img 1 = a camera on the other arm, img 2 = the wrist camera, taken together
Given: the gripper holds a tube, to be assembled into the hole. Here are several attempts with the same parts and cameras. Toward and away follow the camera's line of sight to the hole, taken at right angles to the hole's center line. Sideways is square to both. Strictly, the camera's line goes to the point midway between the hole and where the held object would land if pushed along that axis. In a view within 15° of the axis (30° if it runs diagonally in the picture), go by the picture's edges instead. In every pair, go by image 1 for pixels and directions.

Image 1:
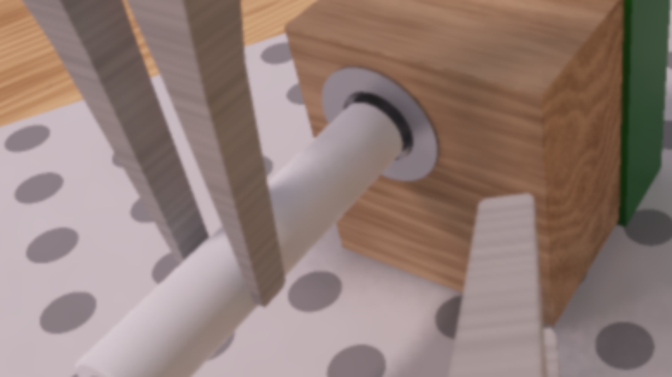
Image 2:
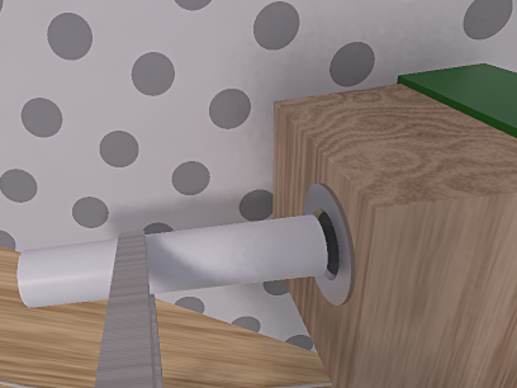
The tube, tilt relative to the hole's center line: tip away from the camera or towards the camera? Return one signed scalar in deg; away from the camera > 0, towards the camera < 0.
0.0
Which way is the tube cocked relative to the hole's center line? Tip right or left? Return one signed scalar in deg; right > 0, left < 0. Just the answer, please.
0.0
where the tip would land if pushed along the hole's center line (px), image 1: (378, 126)

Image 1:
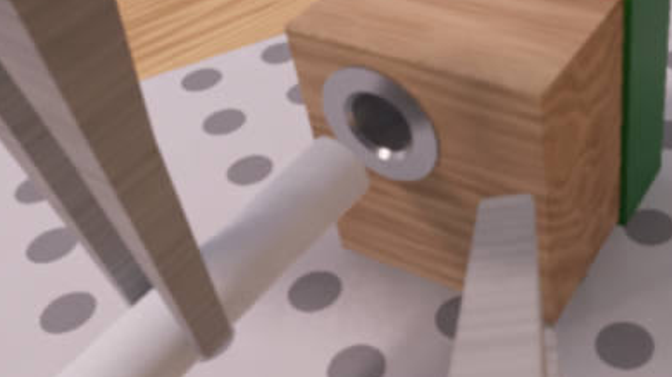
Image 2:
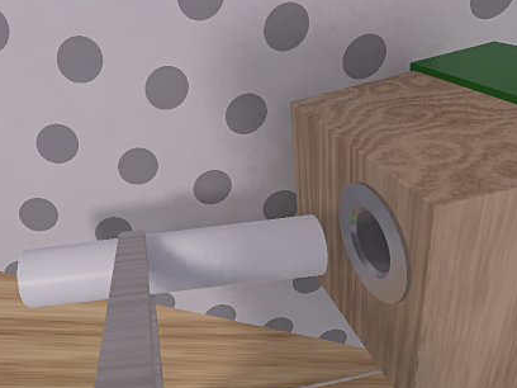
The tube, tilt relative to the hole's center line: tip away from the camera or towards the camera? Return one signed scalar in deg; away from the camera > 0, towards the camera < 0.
-6.5
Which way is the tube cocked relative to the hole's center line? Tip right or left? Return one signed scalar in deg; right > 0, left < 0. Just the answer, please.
1.1
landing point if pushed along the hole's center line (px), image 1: (374, 131)

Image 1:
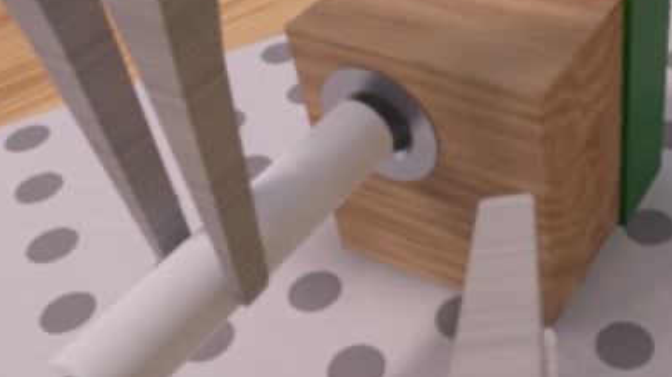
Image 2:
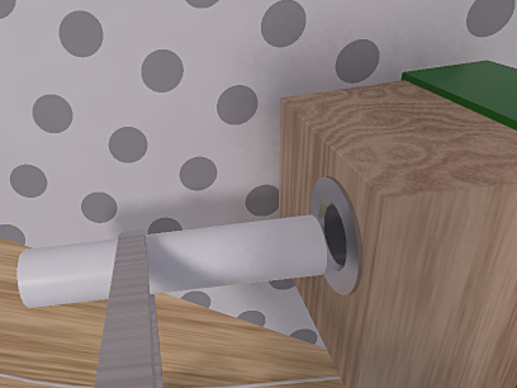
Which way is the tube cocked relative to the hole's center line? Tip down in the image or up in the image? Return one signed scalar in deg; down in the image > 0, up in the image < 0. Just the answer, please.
0.8
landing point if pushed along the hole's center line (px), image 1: (376, 116)
